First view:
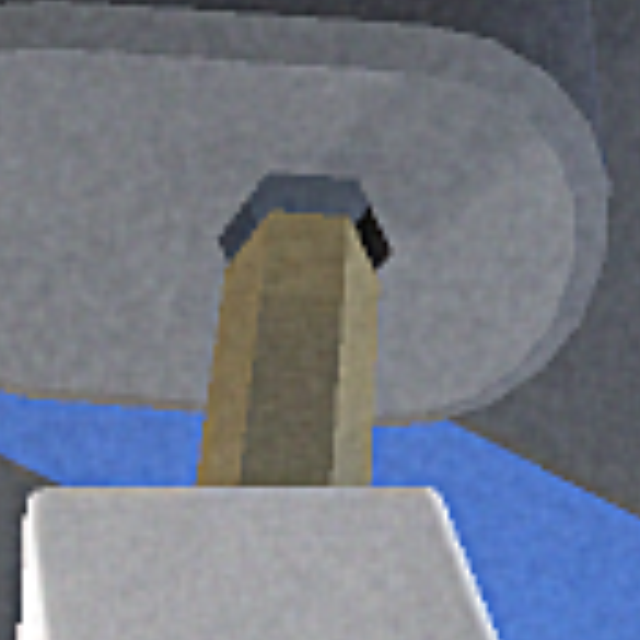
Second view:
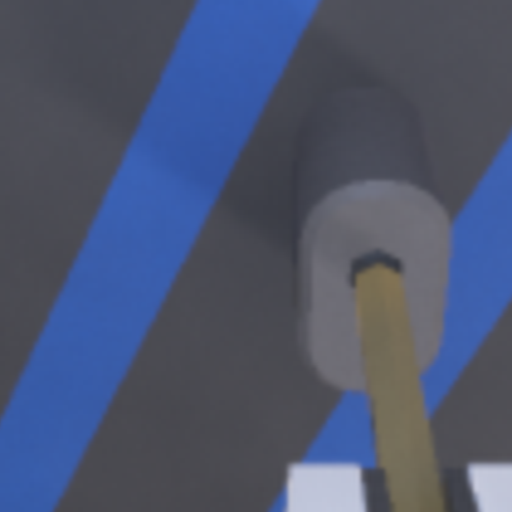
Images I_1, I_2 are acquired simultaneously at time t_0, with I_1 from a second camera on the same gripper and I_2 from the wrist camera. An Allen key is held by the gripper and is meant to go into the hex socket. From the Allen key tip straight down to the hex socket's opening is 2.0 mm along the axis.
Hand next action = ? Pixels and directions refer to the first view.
It's lined up and straight, so slide it straight in.
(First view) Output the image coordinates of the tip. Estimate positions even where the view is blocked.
(302, 271)
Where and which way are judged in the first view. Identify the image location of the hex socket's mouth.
(304, 245)
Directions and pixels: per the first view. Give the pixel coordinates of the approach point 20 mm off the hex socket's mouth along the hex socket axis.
(277, 535)
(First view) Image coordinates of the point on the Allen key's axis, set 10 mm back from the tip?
(289, 409)
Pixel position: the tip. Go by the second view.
(377, 284)
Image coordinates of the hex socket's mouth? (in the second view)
(375, 273)
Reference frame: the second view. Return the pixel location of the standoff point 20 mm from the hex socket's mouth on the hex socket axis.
(393, 394)
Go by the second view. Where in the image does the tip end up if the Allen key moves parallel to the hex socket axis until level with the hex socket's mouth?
(375, 273)
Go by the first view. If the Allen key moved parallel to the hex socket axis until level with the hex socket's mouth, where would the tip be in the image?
(304, 245)
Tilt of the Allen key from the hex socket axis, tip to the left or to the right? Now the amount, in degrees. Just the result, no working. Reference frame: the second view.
0 deg
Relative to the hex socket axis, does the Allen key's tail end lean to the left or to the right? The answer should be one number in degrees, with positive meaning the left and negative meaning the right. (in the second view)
0
